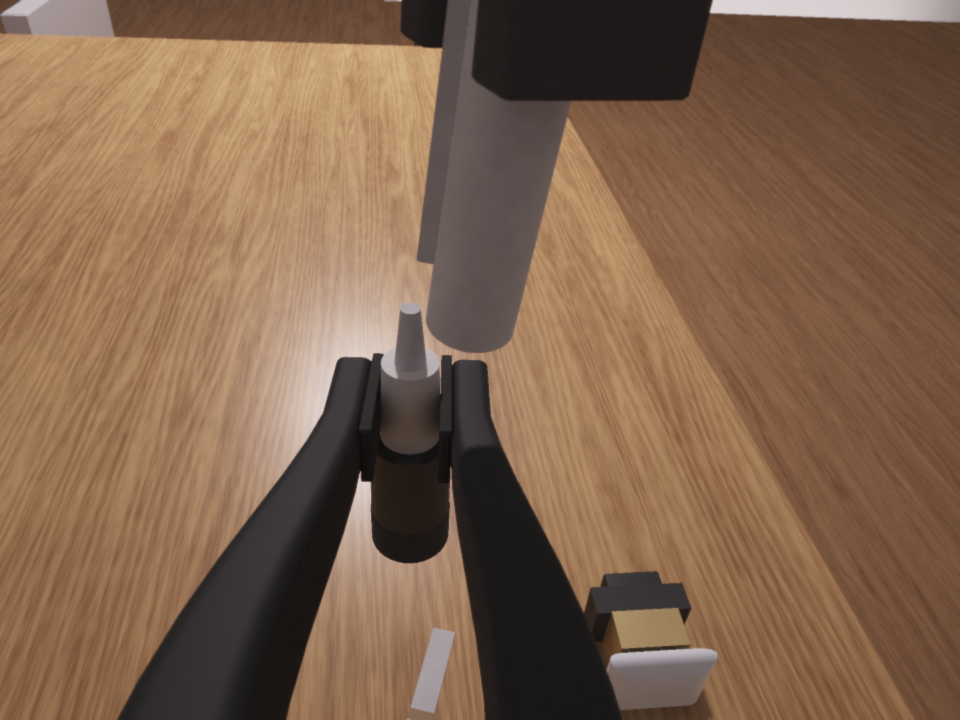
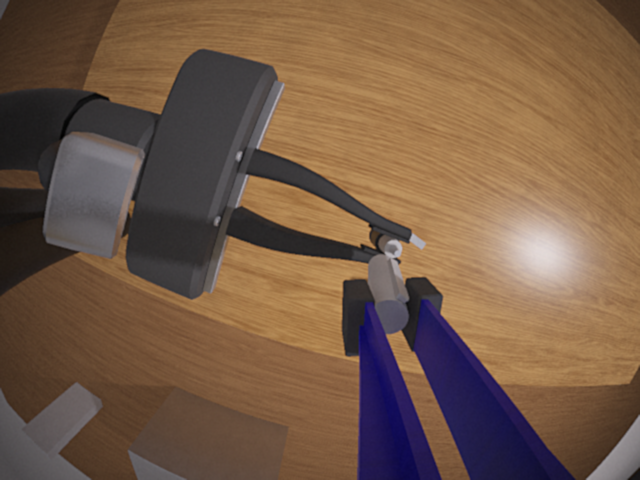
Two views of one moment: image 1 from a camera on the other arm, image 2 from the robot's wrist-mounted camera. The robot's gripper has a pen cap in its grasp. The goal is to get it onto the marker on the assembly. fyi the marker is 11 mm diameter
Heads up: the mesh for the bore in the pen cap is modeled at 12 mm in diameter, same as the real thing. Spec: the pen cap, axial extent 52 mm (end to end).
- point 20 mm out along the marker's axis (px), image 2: (407, 264)
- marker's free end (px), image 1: (410, 308)
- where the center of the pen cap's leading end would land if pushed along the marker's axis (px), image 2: (381, 266)

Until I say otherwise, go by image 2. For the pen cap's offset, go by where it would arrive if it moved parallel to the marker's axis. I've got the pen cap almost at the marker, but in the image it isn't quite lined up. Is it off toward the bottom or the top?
bottom

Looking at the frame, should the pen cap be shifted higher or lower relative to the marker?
Higher
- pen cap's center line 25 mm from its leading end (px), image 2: (384, 286)

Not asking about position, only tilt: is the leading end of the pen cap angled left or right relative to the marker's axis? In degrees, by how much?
right, 7 degrees
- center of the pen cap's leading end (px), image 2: (381, 267)
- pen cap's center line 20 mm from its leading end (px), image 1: (491, 212)
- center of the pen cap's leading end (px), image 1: (469, 324)
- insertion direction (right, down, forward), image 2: [0.04, -0.18, 0.98]
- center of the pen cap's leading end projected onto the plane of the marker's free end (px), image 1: (469, 329)
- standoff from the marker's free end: 1 mm
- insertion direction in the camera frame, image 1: [-0.06, 0.79, 0.61]
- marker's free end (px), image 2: (397, 253)

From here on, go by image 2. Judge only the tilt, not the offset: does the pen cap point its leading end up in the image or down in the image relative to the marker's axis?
up

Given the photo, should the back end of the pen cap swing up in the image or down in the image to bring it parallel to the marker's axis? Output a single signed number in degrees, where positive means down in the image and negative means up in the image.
-3
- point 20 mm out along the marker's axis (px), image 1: (410, 192)

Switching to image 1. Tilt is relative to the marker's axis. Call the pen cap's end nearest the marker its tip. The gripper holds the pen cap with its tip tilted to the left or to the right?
The tip is tilted to the left.
